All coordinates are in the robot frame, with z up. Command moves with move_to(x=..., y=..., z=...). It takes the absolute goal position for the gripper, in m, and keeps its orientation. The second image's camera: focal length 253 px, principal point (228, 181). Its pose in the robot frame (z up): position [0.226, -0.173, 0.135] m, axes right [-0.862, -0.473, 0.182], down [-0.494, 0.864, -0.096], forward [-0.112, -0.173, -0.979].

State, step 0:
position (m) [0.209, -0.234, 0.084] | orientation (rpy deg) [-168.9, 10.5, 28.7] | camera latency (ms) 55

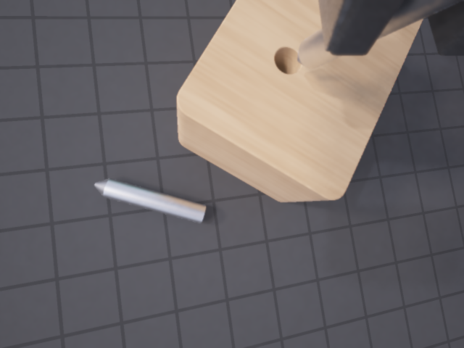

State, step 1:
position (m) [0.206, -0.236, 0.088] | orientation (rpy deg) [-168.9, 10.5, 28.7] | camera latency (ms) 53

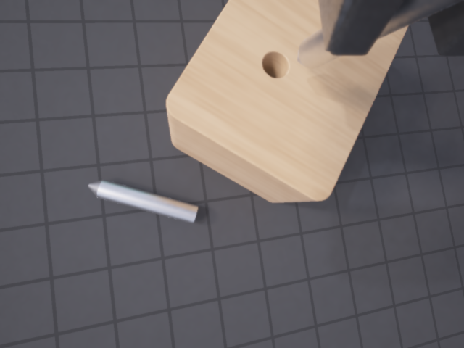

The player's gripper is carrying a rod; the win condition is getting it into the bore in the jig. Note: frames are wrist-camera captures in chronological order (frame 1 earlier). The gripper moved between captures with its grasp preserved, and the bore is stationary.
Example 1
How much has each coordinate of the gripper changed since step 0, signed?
[-0.003, -0.002, 0.004]
